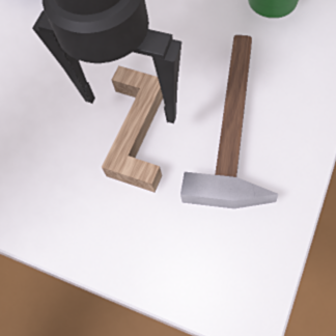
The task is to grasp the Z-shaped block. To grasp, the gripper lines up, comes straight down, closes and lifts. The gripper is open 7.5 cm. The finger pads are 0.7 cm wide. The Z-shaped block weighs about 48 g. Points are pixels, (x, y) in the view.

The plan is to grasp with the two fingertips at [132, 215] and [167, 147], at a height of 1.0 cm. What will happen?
It's held firmly, and lifts cleanly.
